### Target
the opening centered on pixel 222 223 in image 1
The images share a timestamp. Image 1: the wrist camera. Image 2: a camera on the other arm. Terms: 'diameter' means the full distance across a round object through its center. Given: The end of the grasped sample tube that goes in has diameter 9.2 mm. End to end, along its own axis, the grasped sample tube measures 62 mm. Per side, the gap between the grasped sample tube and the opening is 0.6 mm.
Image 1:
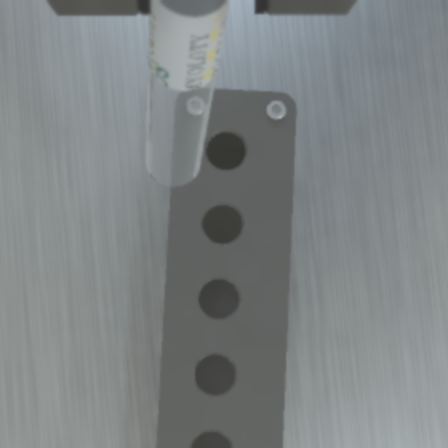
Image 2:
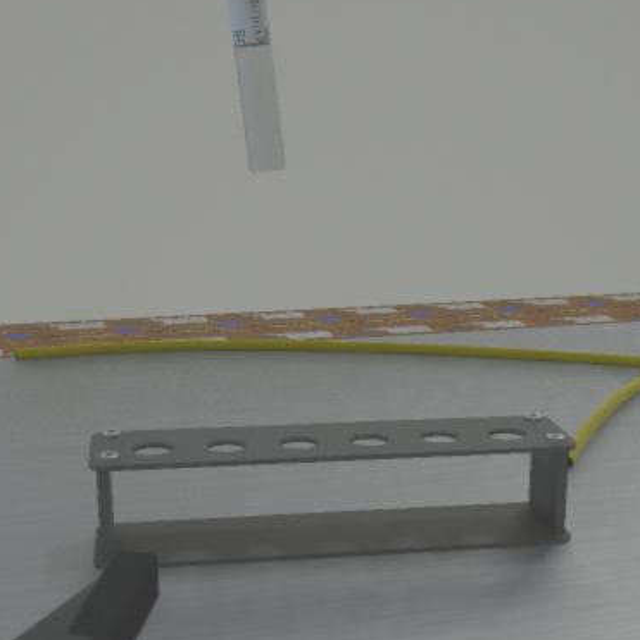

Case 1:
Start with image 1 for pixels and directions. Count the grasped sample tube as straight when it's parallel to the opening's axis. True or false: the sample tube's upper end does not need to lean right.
true

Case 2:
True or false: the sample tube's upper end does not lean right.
false

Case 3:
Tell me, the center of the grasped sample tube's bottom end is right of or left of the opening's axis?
left

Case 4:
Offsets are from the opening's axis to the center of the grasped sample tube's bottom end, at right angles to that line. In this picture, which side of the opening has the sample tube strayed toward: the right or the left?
It has strayed toward the left.

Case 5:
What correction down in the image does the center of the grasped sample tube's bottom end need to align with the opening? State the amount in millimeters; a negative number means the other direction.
-11.2

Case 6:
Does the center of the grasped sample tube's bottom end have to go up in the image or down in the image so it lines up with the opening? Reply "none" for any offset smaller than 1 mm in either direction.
up

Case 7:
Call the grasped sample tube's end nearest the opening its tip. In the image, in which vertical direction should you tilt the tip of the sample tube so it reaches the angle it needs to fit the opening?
Up

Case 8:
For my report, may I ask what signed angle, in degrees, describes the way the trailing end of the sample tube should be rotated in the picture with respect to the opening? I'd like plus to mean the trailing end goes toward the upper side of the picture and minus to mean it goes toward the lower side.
-6°
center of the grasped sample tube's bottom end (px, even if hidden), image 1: (172, 163)
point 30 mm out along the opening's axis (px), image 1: (224, 185)
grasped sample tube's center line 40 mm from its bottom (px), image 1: (187, 13)
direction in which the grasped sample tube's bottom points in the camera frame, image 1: [-0.11, 0.19, 0.98]
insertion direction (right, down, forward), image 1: [-0.02, 0.09, 1.00]
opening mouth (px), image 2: (226, 445)
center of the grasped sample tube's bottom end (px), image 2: (268, 170)
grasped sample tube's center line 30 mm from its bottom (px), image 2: (252, 47)
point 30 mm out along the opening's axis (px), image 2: (223, 337)
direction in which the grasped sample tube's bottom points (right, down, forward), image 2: [0.11, 0.97, 0.22]
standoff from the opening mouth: 74.5 mm
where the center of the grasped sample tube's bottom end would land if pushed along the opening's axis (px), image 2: (271, 453)
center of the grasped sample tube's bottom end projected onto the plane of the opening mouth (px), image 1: (185, 265)
